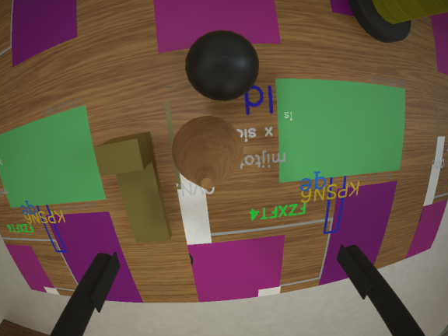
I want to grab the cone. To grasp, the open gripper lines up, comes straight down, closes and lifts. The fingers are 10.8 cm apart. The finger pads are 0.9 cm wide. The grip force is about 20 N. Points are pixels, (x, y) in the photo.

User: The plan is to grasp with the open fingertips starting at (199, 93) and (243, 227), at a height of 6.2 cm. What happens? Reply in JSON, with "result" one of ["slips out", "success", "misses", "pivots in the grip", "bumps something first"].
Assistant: {"result": "slips out"}
